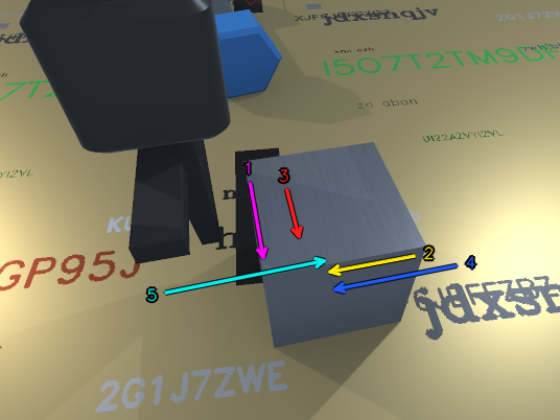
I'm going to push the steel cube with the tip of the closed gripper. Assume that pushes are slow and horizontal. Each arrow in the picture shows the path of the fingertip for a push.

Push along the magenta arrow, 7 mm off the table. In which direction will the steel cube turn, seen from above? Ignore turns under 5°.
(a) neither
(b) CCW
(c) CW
b
